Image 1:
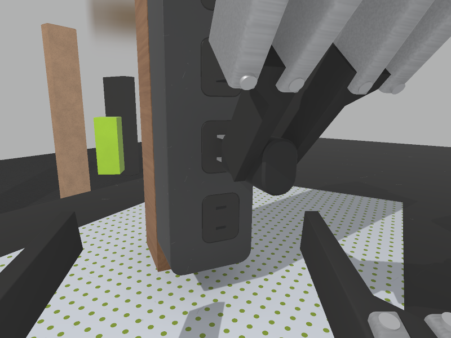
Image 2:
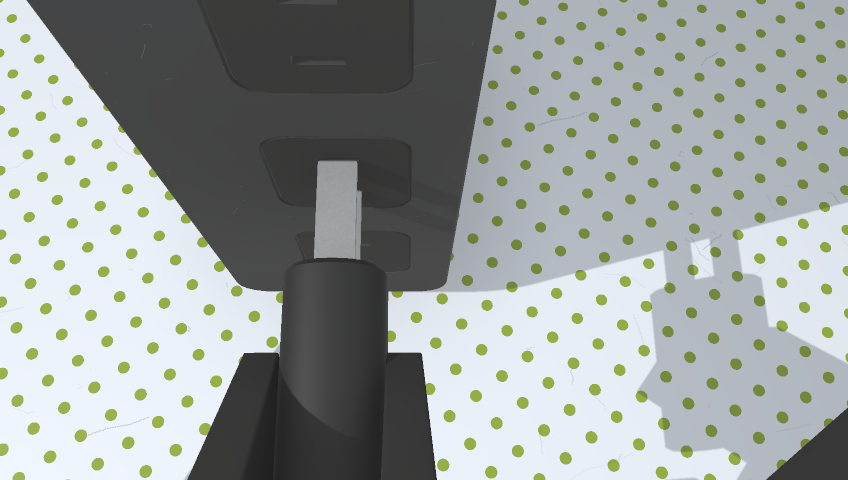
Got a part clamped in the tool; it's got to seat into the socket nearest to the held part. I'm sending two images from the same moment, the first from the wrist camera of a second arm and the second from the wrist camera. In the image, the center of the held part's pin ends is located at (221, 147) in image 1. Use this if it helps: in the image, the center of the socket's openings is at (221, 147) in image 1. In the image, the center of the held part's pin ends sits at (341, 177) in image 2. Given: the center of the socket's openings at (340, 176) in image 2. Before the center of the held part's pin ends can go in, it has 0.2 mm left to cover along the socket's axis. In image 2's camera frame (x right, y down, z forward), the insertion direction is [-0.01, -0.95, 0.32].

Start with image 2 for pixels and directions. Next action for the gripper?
It's lined up and straight, so push it straight in.

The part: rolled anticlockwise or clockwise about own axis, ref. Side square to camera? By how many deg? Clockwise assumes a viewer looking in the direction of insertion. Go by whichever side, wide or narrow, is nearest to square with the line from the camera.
anticlockwise, 5.2 deg
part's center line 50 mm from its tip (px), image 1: (268, 163)
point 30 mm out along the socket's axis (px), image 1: (246, 155)
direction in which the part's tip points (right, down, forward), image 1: [-0.40, -0.20, 0.89]
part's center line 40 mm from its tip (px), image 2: (333, 417)
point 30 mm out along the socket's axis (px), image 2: (335, 351)
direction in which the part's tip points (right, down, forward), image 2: [-0.01, -0.95, 0.32]
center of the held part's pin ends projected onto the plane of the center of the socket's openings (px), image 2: (341, 176)
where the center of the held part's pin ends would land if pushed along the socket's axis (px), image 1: (221, 147)

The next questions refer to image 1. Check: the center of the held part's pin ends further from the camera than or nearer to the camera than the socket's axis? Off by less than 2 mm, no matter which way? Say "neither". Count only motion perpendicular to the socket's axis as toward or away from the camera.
neither
